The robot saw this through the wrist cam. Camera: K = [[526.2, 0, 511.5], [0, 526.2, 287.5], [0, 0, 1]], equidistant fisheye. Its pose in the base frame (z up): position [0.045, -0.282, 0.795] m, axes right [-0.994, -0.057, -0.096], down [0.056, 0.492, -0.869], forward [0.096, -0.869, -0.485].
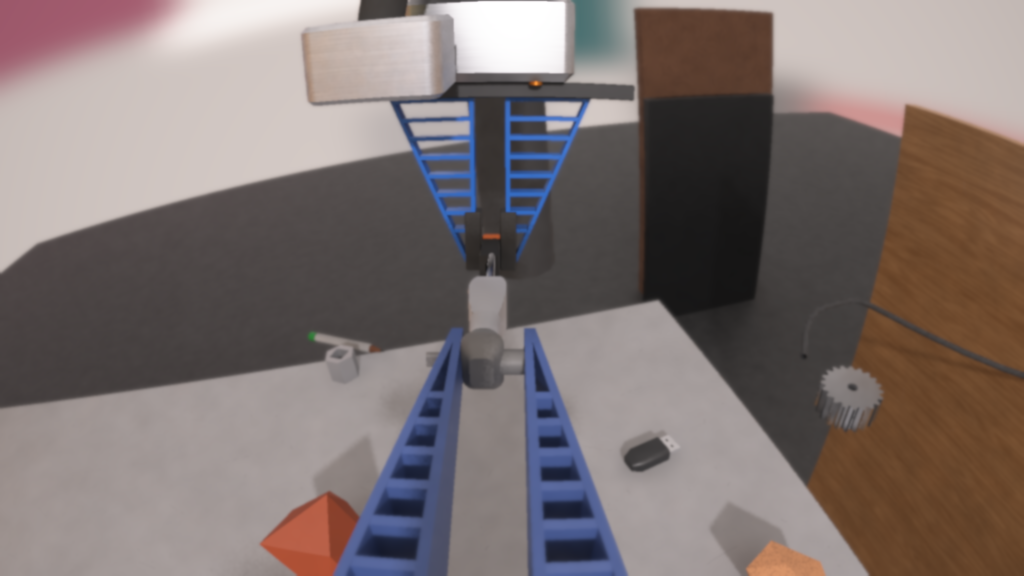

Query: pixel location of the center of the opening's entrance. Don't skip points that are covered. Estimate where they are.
[489, 274]

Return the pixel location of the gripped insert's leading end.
[491, 264]

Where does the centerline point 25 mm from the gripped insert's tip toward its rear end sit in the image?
[489, 292]

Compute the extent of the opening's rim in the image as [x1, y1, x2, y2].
[485, 261, 493, 286]

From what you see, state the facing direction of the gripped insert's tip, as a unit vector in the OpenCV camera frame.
[0.00, -0.40, 0.92]

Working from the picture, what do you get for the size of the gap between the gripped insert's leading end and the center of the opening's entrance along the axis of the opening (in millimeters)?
1

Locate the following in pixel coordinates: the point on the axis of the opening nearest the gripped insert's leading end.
[489, 275]

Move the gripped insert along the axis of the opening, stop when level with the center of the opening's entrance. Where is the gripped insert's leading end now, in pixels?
[492, 263]

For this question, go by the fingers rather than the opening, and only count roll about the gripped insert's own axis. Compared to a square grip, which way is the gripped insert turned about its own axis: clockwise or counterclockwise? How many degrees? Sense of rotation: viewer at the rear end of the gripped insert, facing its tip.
0 deg

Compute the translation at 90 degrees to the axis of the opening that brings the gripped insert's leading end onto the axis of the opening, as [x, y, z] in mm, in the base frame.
[1.4, 0.5, -4.0]

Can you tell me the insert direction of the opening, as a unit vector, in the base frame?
[0.06, -0.99, -0.10]

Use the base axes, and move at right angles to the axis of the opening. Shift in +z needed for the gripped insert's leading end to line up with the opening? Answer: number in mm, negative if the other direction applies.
-4

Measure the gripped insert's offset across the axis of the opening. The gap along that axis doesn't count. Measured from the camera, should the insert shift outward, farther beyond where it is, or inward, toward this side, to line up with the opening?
Outward

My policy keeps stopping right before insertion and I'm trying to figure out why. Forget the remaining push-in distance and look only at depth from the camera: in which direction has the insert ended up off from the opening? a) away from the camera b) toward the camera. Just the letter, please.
b

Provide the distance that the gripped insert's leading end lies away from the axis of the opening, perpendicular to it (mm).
4
